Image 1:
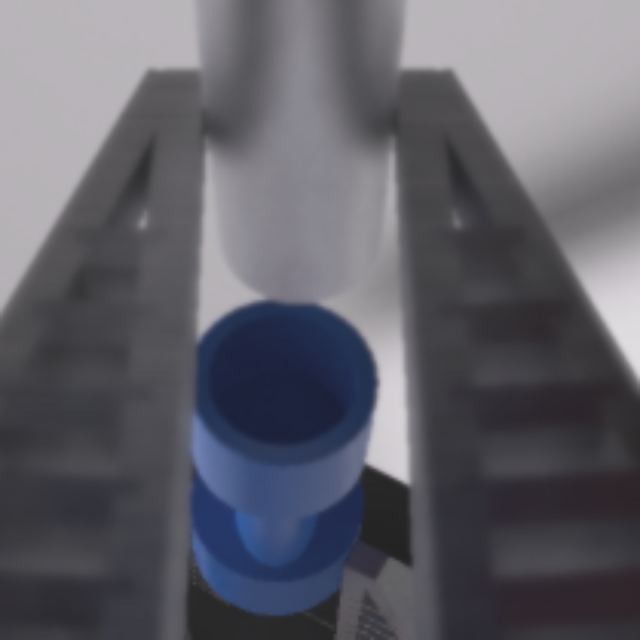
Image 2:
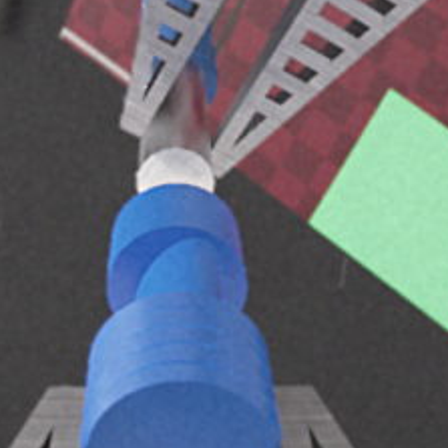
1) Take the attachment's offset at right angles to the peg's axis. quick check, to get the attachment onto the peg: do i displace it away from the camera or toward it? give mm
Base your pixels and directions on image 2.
away from the camera, 3.9 mm
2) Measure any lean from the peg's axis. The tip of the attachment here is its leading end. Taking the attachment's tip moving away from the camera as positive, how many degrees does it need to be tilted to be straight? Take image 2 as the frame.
-5°
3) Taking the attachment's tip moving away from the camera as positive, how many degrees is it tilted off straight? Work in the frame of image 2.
5°
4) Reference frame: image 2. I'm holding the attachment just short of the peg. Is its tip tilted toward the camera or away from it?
Away from the camera.
